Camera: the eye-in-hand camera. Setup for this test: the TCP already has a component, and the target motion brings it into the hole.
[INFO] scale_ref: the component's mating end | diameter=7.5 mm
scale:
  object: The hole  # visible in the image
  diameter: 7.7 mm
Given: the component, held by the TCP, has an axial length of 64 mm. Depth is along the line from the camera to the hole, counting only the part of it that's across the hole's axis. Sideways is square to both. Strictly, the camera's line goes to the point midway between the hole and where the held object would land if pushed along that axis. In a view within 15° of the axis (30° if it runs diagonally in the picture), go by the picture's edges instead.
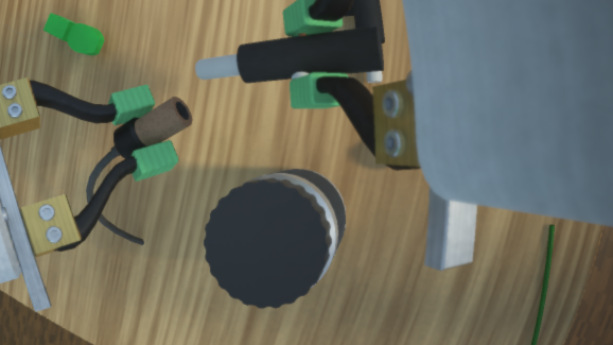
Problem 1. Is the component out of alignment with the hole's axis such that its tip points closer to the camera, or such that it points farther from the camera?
Farther
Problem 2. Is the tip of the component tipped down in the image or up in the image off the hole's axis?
Up
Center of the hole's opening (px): (182,110)
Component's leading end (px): (199,70)
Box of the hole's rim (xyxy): [175, 101, 188, 119]
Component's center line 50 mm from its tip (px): (336,52)
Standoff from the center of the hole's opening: 14.4 mm
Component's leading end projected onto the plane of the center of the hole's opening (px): (169,89)
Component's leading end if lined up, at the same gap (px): (213,91)
